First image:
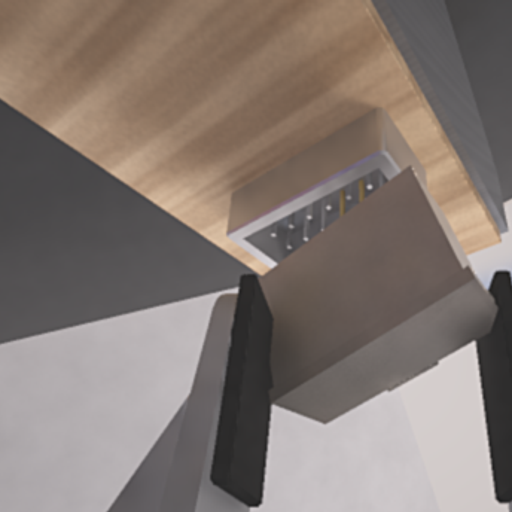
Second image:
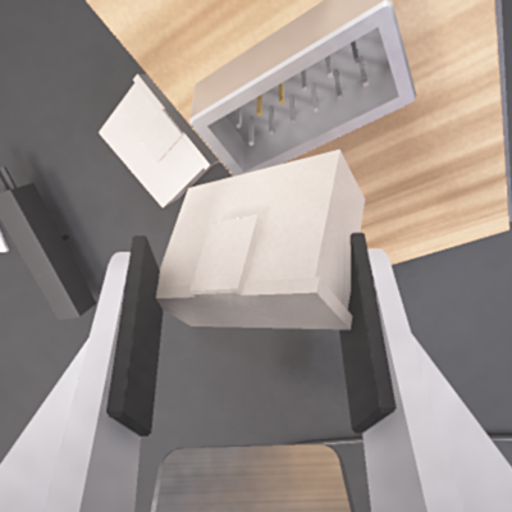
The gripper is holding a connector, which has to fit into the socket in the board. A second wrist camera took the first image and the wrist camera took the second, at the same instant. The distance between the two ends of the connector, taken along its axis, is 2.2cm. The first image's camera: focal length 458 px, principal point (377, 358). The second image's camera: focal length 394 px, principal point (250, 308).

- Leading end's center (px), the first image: (349, 245)
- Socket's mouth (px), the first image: (326, 226)
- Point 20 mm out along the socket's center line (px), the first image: (324, 325)
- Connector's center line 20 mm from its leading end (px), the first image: (384, 350)
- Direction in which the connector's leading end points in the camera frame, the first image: [-0.26, -0.81, 0.53]
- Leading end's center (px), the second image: (271, 192)
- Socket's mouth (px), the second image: (299, 111)
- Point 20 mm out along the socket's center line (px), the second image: (307, 203)
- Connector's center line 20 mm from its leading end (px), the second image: (243, 300)
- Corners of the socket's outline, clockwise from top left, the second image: (206, 126), (378, 26), (399, 96), (243, 172)
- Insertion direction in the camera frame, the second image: [0.01, -0.87, 0.48]
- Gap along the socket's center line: 10 mm
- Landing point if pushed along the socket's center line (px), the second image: (270, 149)
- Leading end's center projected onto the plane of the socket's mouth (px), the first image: (348, 194)
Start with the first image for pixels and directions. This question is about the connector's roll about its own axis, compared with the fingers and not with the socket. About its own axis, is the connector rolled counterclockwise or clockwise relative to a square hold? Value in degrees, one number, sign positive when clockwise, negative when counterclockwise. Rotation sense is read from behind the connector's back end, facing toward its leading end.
-32.7
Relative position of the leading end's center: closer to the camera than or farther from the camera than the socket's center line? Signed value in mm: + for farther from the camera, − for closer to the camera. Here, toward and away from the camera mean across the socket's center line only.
-8
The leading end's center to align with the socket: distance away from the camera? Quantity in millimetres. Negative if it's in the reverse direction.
8
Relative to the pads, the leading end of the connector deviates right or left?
Left
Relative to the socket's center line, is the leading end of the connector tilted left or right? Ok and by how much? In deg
Left, 12.3 deg
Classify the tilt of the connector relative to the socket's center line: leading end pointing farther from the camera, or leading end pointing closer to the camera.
Farther
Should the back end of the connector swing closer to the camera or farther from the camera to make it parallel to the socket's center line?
Farther
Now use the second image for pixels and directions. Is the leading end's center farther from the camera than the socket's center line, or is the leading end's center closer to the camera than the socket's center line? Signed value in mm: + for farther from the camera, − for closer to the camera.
7
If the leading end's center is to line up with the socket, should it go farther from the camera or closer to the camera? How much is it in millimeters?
Closer, 7 mm
